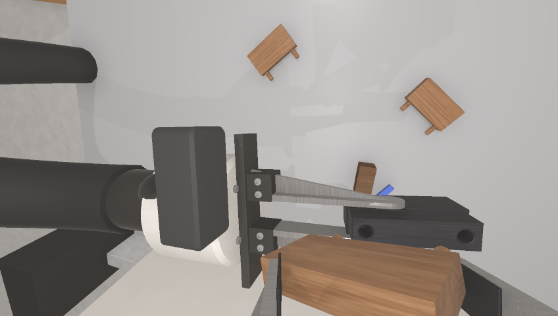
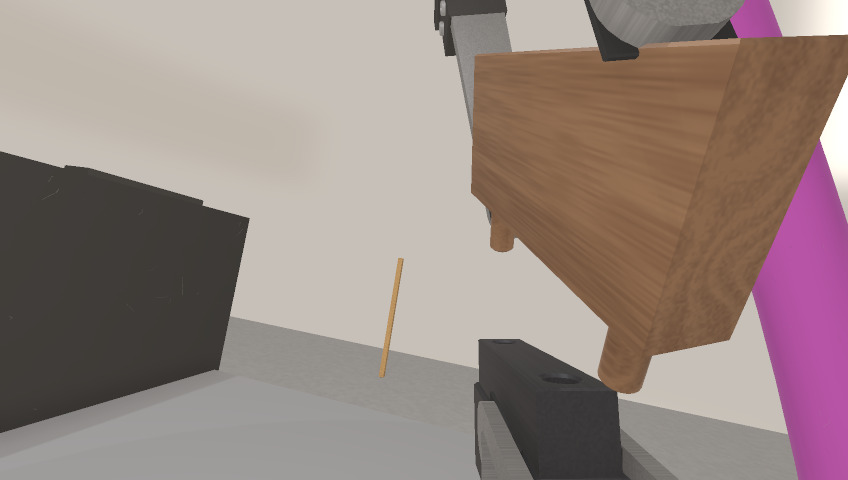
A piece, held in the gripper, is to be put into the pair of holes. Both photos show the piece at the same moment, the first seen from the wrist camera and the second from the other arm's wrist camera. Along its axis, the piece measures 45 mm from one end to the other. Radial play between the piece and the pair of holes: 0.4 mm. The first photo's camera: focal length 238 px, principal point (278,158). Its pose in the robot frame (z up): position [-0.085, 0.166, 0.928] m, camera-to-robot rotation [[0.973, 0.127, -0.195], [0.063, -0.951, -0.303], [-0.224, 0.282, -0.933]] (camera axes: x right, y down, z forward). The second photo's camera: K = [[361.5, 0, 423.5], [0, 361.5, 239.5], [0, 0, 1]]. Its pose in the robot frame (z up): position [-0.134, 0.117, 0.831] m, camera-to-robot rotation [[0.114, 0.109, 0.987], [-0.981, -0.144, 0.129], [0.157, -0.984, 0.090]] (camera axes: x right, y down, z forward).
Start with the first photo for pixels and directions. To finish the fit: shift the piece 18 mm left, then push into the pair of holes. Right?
Not yet. That move goes the wrong way. Tilt the piece's back end 34 deg right, pivoting on its leading end. Turn it 11 deg clockwise, as seen from its back end. Move the piece 18 mm right. Then push it straight in.

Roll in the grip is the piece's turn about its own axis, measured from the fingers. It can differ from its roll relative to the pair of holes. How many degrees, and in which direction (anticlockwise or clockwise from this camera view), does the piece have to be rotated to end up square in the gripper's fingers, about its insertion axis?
10°, clockwise
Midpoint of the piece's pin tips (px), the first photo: (383,245)
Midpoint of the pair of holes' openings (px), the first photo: (414,234)
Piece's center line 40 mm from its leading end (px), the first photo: (334,286)
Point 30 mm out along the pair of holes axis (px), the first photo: (443,270)
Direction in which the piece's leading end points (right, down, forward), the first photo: [0.71, -0.07, 0.70]
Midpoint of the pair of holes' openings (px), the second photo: (525,355)
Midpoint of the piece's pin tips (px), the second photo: (544,296)
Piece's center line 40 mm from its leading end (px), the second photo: (574,87)
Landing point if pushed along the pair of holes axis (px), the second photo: (548,372)
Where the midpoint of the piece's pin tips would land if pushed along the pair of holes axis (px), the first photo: (376,231)
